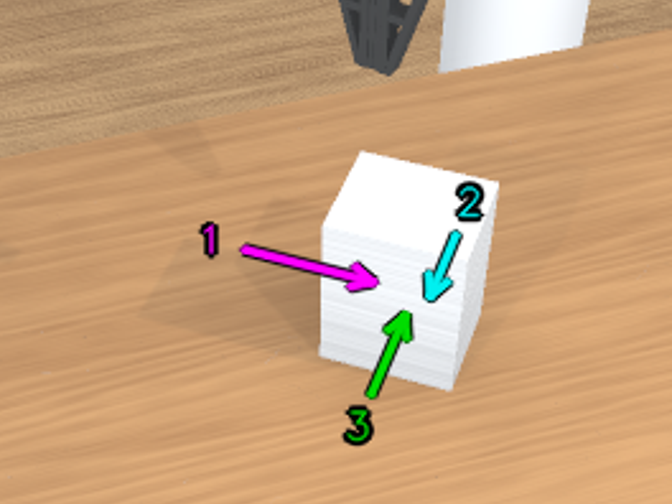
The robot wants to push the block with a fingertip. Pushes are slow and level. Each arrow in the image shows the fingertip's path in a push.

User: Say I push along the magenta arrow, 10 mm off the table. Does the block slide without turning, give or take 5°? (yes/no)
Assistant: no
